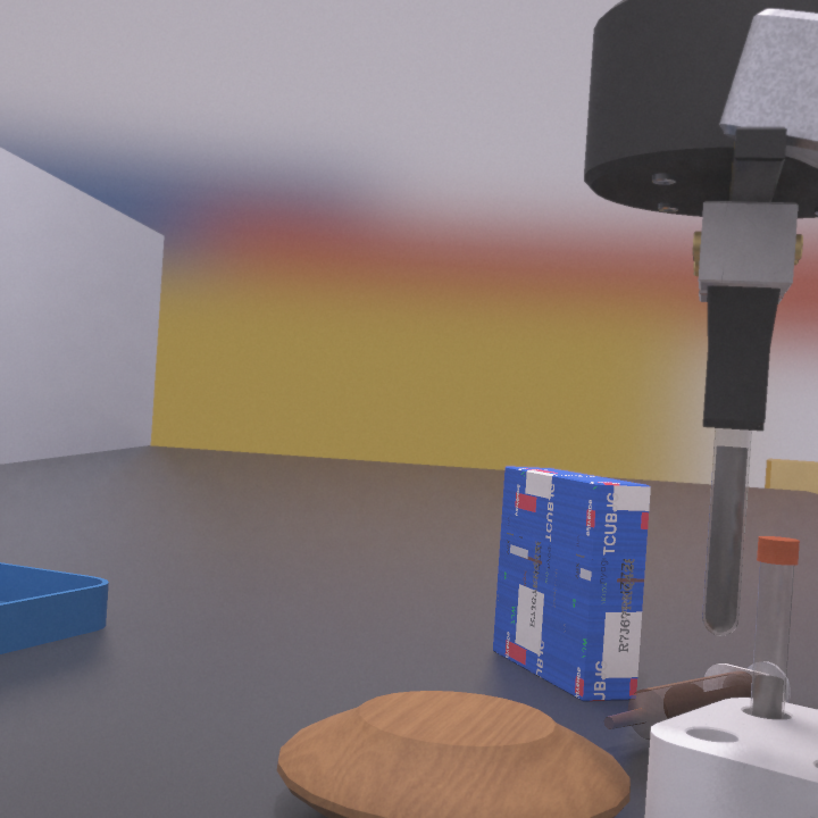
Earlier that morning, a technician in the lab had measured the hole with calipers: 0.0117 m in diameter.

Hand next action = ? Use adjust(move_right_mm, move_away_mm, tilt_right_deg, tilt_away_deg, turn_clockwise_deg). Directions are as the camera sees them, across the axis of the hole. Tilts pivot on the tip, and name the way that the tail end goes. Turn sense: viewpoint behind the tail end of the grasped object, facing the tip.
adjust(0.0, 0.0, 0, 0, 0)
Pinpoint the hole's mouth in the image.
(712, 734)
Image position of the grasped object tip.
(719, 635)
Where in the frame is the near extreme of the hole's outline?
(712, 741)
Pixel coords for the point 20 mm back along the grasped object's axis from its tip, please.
(725, 547)
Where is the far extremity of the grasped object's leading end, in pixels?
(719, 633)
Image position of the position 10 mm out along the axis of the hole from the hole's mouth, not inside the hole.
(715, 690)
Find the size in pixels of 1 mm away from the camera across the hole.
1.2
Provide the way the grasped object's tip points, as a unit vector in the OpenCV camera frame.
[-0.07, 1.00, 0.01]
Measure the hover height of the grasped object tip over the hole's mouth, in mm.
22
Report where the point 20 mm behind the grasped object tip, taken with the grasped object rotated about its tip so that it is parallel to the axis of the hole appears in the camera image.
(725, 547)
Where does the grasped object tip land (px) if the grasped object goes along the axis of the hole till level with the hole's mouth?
(712, 734)
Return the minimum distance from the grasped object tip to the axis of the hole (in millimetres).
0
